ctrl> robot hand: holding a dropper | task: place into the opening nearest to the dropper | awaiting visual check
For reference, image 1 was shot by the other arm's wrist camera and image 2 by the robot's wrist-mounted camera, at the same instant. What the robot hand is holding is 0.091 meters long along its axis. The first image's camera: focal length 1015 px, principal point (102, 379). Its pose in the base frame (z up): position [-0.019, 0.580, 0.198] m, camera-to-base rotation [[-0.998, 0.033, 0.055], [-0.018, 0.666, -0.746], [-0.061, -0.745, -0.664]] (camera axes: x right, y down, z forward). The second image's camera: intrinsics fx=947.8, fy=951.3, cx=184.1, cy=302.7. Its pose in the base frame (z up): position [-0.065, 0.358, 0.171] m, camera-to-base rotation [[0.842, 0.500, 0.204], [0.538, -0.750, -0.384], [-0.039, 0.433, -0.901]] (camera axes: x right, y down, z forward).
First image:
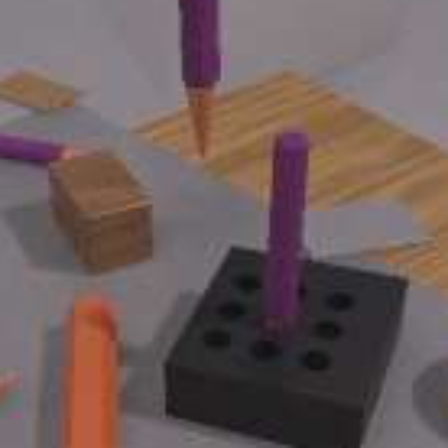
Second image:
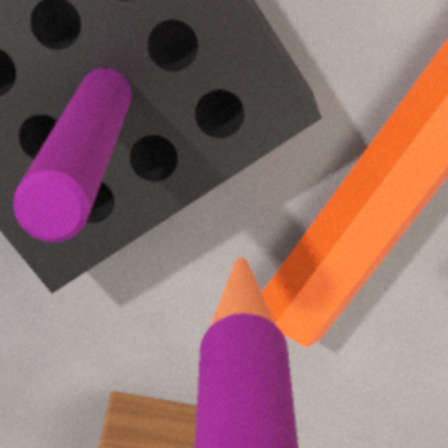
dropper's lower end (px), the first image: (203, 155)
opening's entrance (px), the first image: (217, 339)
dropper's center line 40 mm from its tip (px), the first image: (199, 19)
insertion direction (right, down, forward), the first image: [0.06, 0.75, 0.66]
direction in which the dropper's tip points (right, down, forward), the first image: [0.09, 0.77, 0.63]
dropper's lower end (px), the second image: (241, 263)
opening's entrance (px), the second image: (219, 114)
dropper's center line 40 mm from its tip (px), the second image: (246, 433)
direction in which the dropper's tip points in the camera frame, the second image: [0.04, -0.48, 0.88]
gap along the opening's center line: 68.7 mm
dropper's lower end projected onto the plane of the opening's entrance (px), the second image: (236, 131)
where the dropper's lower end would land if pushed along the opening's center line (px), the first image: (202, 337)

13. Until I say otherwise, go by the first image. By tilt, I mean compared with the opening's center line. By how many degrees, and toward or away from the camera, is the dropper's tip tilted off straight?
2 degrees, toward the camera.

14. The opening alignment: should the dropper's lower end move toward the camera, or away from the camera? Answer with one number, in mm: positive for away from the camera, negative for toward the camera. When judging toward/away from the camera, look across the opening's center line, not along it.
-0.9

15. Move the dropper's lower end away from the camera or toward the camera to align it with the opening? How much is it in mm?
toward, 0.9 mm

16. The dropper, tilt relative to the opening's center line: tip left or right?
right

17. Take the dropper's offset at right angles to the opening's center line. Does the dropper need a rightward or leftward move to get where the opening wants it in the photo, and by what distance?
Rightward, 5.0 mm

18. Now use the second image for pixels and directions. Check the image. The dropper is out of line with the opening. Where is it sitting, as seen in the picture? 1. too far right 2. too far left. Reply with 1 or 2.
1

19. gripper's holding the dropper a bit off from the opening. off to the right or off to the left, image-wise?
to the right
